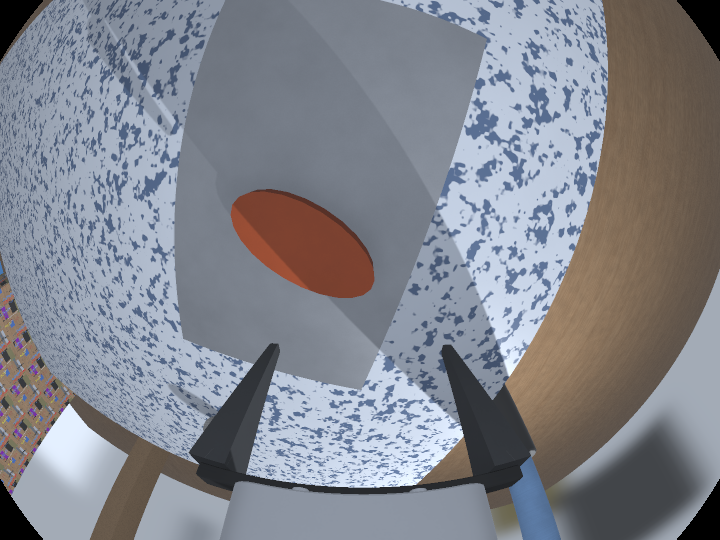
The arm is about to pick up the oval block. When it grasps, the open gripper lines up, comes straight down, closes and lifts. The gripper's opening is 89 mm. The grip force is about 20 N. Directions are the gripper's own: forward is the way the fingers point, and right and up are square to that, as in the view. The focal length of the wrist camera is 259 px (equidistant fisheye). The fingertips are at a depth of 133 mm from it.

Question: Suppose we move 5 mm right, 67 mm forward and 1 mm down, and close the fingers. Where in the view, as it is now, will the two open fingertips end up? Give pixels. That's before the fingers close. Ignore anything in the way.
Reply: (308, 290) and (425, 291)

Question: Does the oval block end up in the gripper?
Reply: No

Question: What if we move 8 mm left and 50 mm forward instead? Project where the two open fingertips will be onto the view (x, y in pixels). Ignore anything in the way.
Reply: (287, 300) and (413, 301)

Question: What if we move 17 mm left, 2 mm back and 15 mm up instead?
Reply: (243, 325) and (415, 330)
